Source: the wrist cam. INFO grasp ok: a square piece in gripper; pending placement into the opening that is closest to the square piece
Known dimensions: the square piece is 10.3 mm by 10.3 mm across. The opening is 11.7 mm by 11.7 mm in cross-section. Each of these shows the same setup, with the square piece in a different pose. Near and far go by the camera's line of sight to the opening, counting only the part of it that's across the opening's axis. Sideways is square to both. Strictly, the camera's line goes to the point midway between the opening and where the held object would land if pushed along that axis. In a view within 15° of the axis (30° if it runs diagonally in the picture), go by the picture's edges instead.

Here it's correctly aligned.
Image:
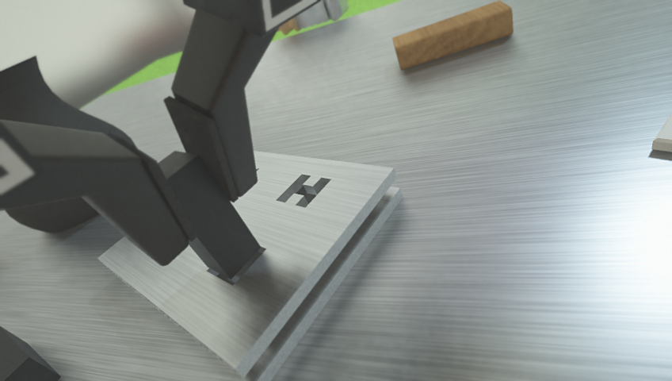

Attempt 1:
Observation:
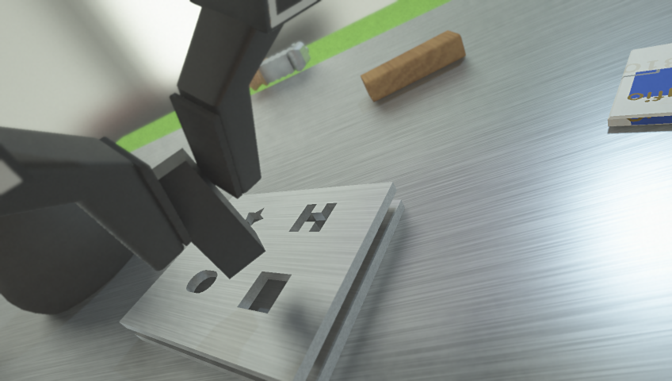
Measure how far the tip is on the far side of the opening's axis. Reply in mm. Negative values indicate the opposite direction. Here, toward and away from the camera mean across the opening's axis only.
0.3
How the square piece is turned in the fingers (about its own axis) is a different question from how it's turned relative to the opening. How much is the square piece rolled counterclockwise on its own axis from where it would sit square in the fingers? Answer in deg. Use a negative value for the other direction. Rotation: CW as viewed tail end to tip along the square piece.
-25
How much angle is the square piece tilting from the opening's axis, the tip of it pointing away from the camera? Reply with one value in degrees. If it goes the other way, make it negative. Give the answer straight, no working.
1
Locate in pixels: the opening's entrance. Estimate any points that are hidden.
[264, 290]
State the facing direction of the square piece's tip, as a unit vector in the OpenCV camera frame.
[0.46, 0.72, 0.52]

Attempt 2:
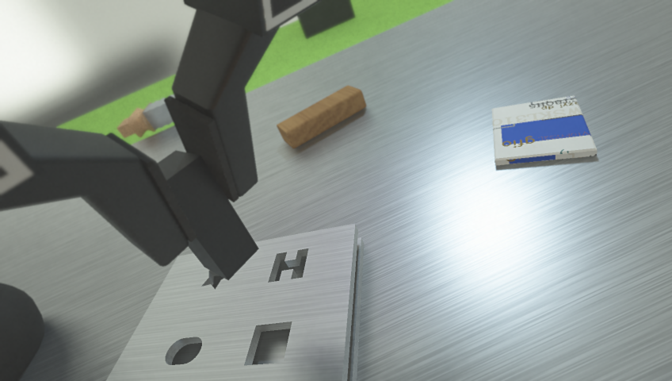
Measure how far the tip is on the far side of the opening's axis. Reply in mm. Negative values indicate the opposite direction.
4.3
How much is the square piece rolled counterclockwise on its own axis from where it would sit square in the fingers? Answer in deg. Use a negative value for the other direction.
0
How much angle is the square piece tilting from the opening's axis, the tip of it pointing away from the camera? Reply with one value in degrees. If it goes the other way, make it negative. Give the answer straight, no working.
1
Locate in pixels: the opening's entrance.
[268, 342]
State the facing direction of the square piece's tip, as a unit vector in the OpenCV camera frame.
[0.30, 0.76, 0.57]

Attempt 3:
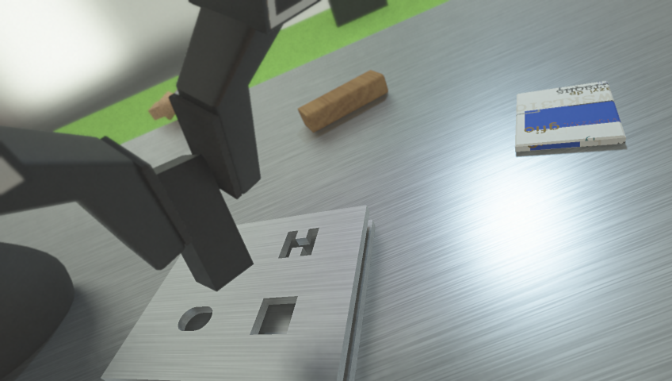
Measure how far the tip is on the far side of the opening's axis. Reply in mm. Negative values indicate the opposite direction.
-3.1
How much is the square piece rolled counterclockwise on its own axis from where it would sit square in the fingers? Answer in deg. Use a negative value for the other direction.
1
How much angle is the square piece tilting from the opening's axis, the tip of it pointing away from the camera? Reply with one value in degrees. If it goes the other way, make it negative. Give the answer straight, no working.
-10
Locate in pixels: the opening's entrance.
[274, 314]
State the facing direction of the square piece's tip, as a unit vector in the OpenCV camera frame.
[0.30, 0.89, 0.34]
